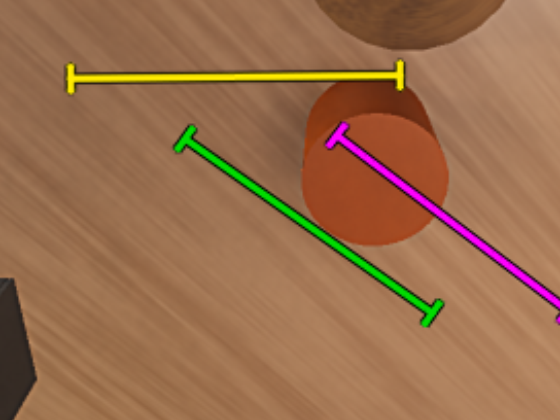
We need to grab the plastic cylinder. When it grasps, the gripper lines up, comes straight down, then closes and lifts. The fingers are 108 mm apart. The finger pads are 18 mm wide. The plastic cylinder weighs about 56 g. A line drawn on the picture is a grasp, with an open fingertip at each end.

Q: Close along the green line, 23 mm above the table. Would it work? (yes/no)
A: no
